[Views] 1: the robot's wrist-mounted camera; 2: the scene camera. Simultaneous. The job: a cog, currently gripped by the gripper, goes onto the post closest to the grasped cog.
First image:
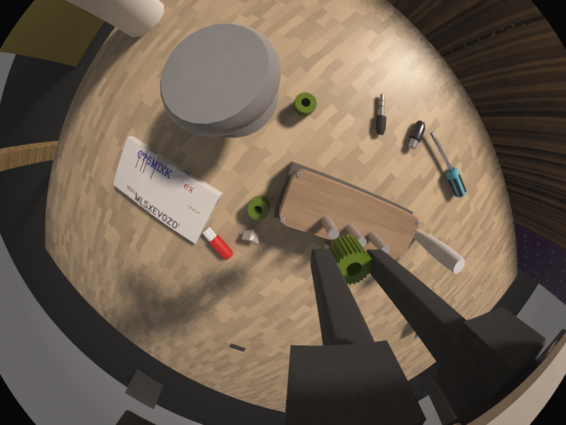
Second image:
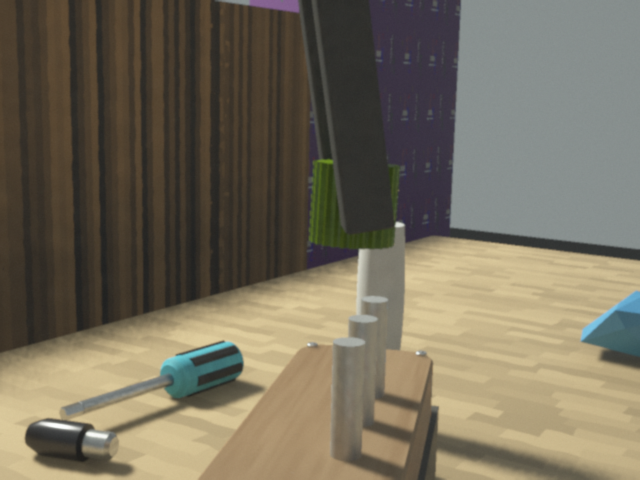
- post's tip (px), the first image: [333, 234]
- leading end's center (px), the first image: [343, 250]
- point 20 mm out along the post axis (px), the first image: [339, 244]
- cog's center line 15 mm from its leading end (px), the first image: [350, 262]
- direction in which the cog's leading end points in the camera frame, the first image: [-0.02, -0.33, 0.95]
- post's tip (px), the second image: [349, 341]
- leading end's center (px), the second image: [351, 242]
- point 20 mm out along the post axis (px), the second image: [351, 275]
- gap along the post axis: 29.9 mm
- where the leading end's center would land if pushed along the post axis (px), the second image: [348, 341]
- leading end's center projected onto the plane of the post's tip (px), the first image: [333, 233]
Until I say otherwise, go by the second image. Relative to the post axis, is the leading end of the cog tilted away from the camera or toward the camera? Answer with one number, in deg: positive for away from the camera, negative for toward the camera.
-1
